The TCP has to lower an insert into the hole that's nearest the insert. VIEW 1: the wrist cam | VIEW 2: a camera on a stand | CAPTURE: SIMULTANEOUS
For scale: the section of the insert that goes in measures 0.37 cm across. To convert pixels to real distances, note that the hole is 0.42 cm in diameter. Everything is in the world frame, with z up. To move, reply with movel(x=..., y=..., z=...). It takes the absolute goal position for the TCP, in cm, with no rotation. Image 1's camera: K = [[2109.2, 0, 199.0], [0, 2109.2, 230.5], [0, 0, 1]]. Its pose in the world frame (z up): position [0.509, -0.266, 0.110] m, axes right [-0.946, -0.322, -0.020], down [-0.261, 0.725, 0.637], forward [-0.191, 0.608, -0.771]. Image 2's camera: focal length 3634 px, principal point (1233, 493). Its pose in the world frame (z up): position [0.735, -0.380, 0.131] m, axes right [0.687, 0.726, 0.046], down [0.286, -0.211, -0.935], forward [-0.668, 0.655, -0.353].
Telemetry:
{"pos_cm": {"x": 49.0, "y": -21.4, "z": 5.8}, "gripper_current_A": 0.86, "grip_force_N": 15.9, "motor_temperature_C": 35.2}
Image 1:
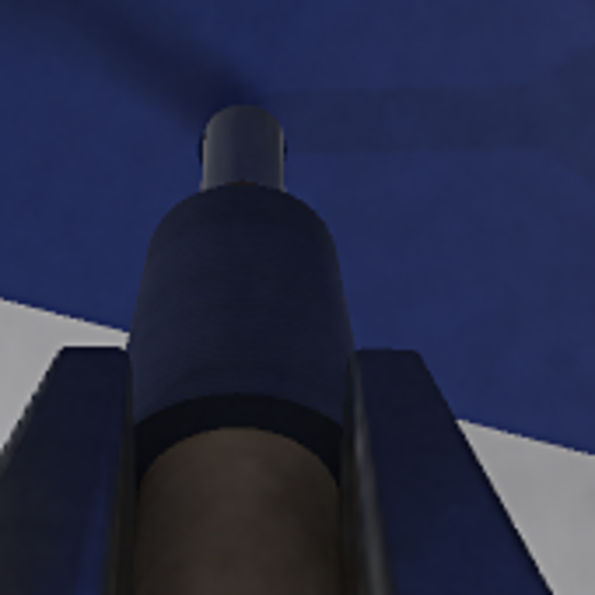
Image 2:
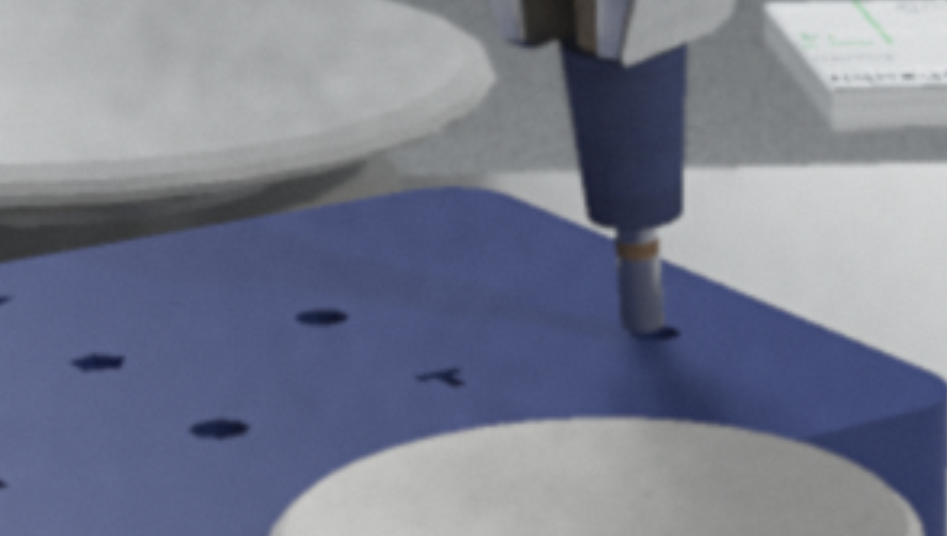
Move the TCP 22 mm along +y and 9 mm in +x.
movel(x=49.9, y=-19.2, z=5.8)

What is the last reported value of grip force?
15.9 N
